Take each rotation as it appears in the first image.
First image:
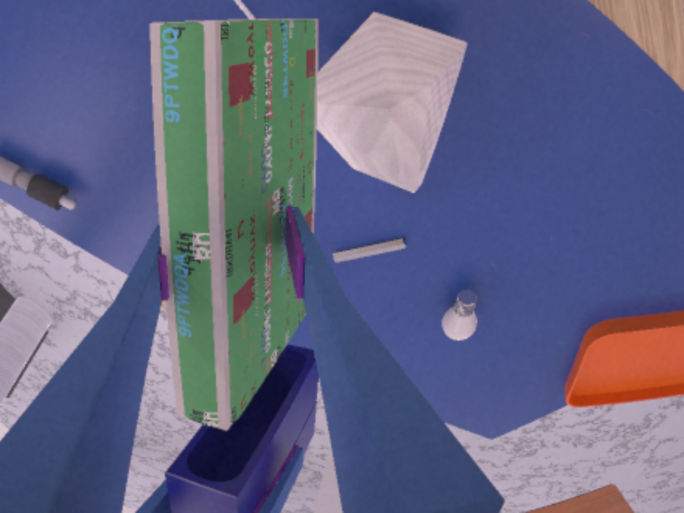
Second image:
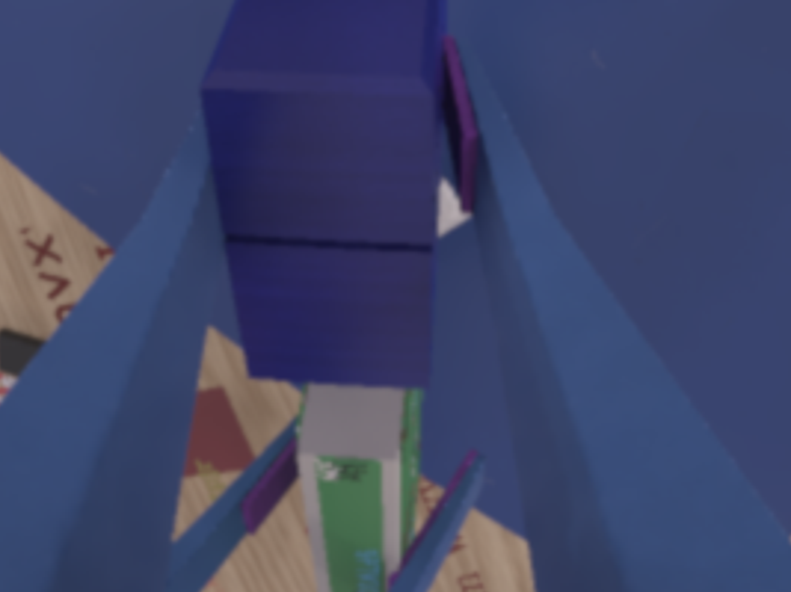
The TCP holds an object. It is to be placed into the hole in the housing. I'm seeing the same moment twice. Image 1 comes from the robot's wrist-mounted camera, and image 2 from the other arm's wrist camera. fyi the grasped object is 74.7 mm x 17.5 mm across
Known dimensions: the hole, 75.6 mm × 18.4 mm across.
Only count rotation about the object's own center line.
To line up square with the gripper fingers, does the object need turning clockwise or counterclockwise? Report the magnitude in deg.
counterclockwise, 25°
